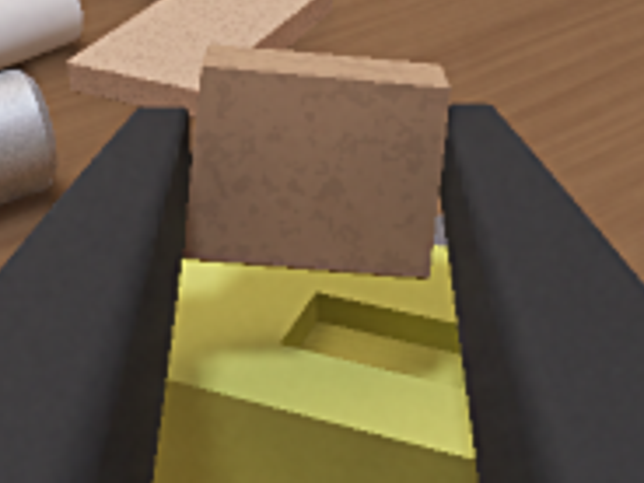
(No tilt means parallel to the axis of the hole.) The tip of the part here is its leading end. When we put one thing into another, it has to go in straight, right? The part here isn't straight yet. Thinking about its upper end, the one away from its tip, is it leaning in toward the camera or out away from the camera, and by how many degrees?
Out away from the camera, 13 degrees.
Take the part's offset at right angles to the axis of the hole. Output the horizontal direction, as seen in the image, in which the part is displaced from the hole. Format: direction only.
left
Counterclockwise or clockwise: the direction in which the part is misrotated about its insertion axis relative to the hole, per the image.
counterclockwise
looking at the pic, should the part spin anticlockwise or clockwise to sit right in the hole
clockwise
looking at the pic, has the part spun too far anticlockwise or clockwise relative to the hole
anticlockwise
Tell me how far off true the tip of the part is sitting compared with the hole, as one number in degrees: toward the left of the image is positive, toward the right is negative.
8°
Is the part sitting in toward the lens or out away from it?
out
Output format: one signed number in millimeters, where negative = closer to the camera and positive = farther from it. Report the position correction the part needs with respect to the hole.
-1.4
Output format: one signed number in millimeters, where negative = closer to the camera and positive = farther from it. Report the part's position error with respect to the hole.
1.4
